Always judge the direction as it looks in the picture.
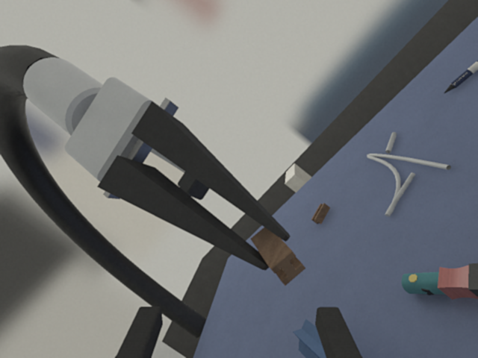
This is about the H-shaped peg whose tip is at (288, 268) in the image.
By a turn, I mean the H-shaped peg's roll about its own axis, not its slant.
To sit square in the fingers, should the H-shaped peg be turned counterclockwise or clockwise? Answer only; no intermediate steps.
counterclockwise
